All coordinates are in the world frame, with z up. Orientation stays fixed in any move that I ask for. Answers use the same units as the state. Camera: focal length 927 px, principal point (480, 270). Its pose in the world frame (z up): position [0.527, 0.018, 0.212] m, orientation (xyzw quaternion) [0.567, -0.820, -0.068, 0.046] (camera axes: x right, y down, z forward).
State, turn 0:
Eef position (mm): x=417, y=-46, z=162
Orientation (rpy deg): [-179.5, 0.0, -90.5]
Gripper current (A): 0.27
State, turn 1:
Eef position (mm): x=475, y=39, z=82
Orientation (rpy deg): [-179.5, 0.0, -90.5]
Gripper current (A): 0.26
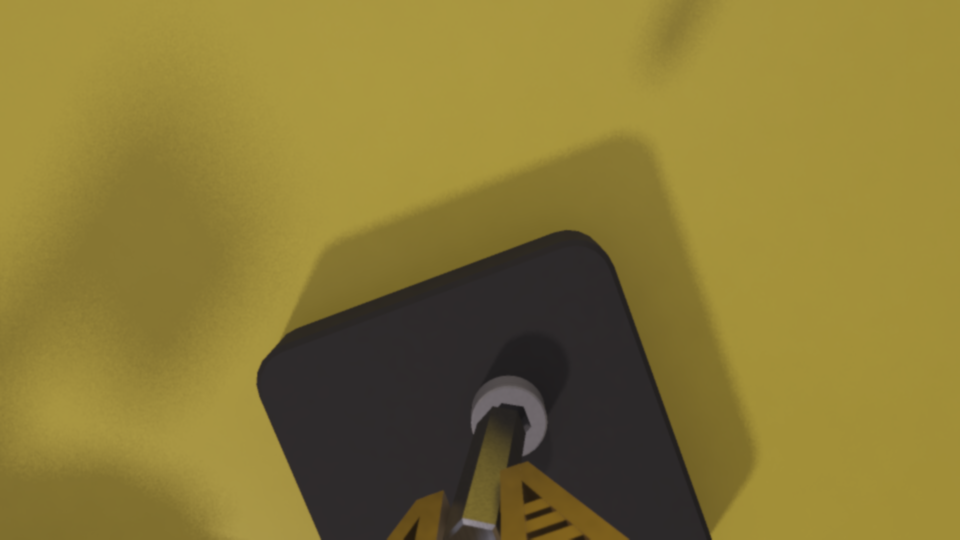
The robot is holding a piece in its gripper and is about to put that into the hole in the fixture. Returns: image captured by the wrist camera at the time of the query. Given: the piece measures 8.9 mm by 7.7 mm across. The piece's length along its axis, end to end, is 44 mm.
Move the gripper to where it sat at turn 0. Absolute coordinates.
x=417, y=-46, z=162
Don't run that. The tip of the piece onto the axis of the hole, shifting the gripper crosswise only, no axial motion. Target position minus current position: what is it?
x=-8, y=1, z=0
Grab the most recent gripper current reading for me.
0.26 A
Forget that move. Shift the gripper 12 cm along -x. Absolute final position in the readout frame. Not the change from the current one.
x=355, y=39, z=82
